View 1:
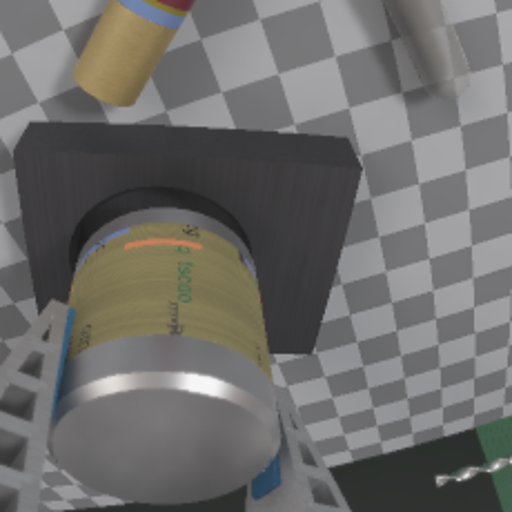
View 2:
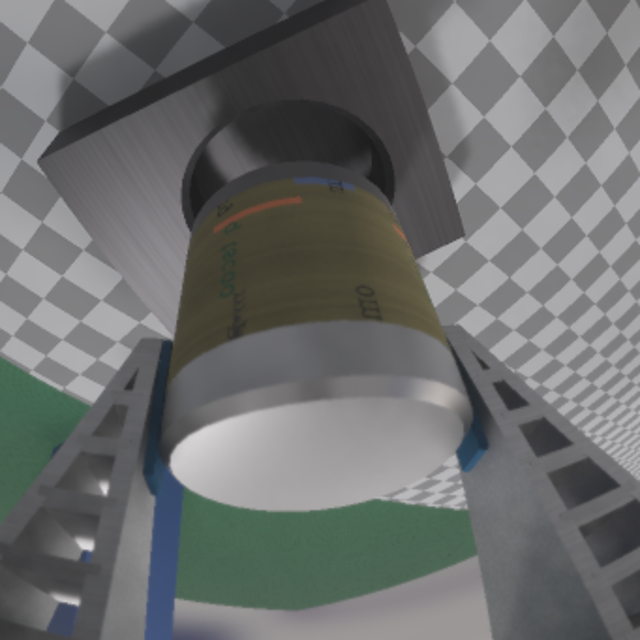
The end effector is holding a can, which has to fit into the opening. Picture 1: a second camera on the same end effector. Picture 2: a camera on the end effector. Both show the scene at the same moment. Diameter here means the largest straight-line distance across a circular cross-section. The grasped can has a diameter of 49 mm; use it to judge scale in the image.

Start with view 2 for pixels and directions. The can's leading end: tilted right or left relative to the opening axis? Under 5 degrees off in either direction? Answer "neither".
neither
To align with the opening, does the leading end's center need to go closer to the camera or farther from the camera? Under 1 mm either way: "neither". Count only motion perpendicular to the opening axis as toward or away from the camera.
closer
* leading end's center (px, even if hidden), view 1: [165, 278]
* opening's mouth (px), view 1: [160, 264]
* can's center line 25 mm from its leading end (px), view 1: [163, 346]
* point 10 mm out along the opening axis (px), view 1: [158, 287]
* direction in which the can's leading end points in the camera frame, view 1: [-0.03, -0.59, 0.80]
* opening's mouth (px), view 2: [289, 201]
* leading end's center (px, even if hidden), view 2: [294, 246]
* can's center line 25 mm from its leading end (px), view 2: [304, 326]
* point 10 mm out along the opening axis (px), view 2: [293, 224]
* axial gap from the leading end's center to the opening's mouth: 12 mm
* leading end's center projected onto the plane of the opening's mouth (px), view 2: [290, 218]
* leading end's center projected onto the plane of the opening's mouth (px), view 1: [167, 252]
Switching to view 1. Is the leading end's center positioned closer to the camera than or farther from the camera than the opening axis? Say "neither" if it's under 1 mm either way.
closer
